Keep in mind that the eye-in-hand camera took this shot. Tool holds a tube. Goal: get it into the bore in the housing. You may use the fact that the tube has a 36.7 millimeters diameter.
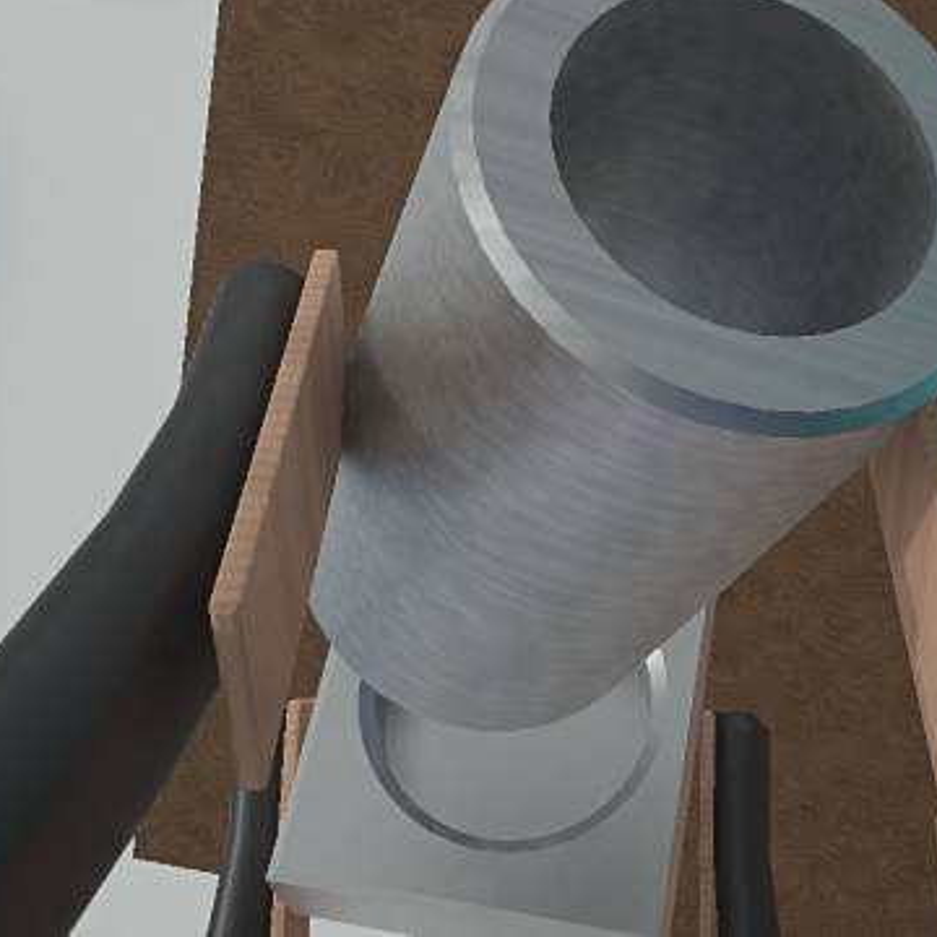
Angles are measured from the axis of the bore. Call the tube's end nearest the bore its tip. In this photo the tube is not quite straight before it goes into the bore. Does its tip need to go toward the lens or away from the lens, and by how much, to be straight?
Toward the lens, 7°
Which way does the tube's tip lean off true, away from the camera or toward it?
Away
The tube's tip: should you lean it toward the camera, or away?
toward
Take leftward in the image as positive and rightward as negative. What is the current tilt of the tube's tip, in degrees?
16°
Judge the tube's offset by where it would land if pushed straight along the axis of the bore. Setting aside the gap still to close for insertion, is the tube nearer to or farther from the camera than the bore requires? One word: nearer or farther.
nearer
